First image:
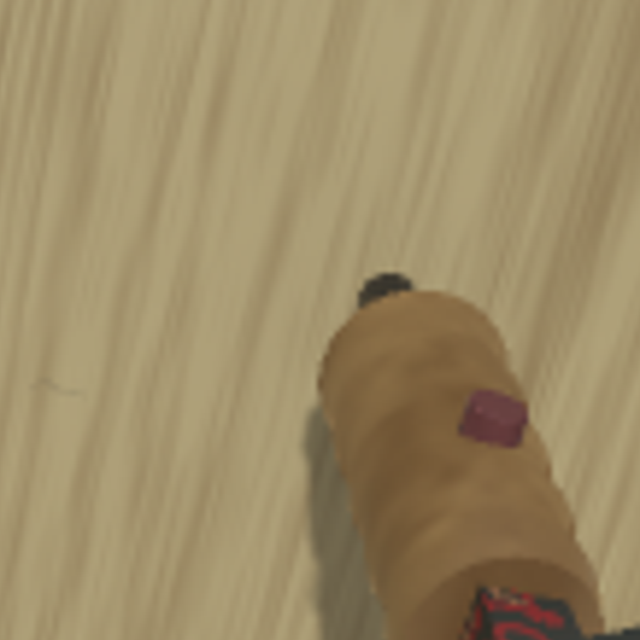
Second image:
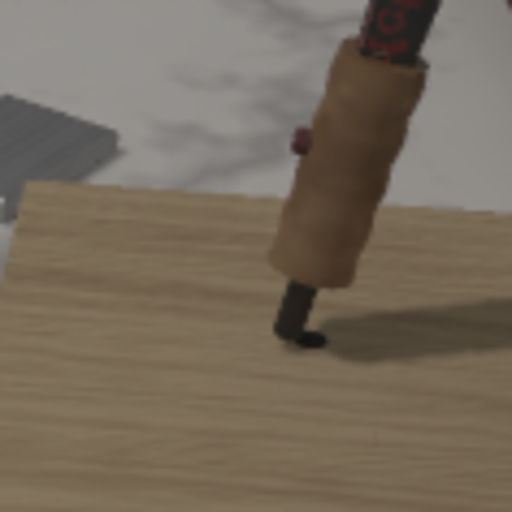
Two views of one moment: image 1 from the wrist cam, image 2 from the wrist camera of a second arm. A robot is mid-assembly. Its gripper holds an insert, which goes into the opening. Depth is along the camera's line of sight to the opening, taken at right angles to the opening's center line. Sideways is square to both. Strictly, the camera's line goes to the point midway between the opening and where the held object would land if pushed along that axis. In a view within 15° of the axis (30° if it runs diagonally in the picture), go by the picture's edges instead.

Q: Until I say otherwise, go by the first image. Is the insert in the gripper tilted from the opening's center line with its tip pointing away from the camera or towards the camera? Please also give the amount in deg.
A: Towards, 10°
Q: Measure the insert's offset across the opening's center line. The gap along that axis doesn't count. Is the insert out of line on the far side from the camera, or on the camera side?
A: On the camera side, 4.0 mm.
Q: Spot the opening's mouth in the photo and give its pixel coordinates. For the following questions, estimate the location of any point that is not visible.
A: (402, 351)
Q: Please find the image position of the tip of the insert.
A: (387, 300)
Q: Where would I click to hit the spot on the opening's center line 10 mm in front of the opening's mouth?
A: (426, 397)
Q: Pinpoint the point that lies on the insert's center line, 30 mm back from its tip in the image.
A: (471, 550)
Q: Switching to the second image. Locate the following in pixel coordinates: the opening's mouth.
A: (310, 339)
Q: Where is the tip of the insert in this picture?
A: (286, 334)
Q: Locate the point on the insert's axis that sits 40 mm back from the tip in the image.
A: (386, 50)
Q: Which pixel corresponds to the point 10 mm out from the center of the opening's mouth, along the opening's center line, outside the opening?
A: (319, 275)
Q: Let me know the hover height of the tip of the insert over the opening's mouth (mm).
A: 2.1 mm
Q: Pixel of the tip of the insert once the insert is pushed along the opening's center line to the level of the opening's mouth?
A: (284, 347)
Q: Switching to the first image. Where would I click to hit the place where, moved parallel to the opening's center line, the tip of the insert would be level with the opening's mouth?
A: (382, 292)
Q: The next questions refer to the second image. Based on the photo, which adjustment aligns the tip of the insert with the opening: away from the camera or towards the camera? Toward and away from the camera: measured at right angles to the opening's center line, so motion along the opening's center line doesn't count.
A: Away
